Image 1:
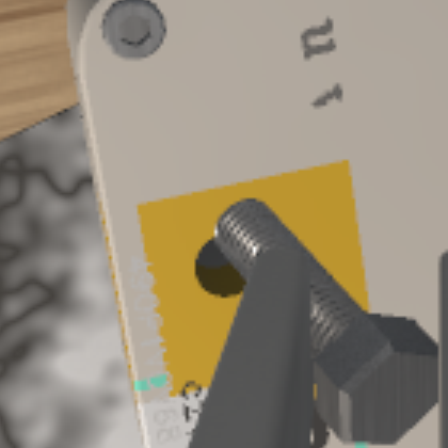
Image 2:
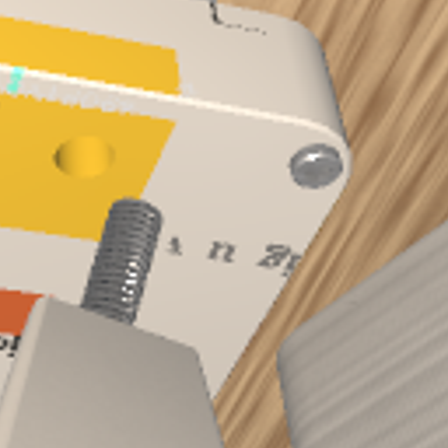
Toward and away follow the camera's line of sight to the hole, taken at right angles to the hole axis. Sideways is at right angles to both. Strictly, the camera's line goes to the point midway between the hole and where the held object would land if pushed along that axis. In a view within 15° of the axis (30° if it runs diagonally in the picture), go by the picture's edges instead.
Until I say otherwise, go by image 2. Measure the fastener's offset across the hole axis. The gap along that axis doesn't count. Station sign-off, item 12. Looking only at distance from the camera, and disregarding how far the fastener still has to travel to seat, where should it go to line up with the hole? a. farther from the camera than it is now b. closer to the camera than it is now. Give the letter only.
b
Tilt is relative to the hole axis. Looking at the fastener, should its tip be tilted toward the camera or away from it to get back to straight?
away
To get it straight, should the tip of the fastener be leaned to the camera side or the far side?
Lean it 9° to the far side.
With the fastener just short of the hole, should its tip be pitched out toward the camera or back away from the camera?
Back away from the camera
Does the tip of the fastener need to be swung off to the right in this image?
No.
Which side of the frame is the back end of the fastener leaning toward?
Left
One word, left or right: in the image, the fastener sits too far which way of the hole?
right
